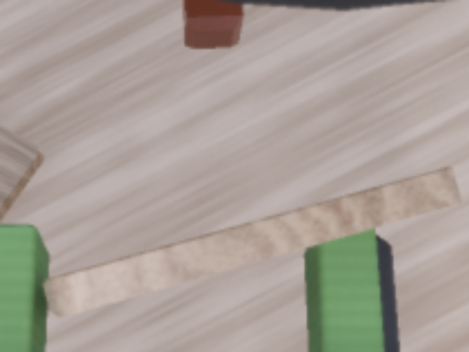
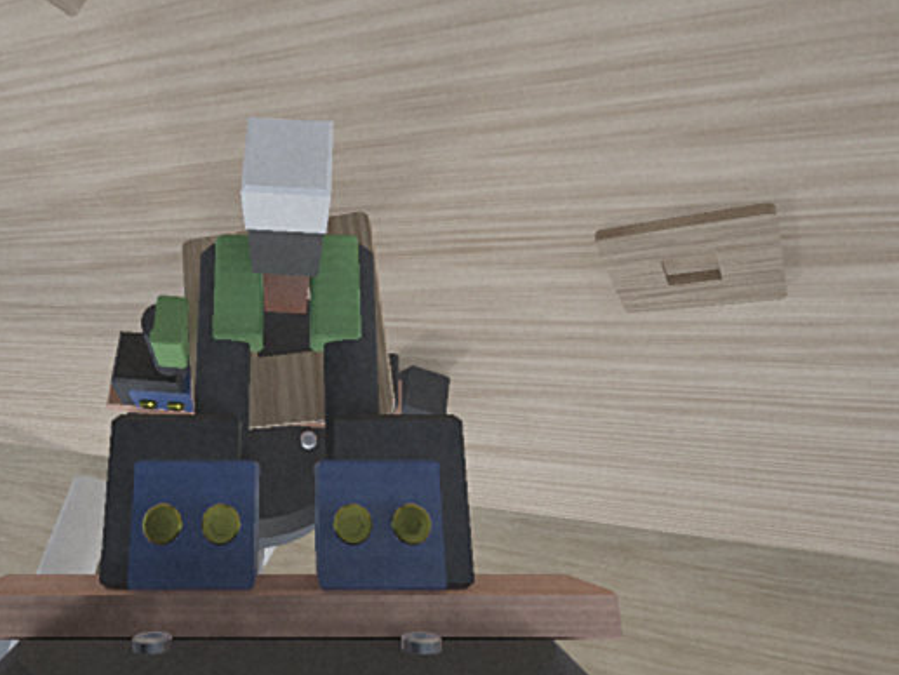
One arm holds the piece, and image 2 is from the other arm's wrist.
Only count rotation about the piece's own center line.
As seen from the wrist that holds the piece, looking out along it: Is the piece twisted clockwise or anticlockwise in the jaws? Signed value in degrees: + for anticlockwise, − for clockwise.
-11
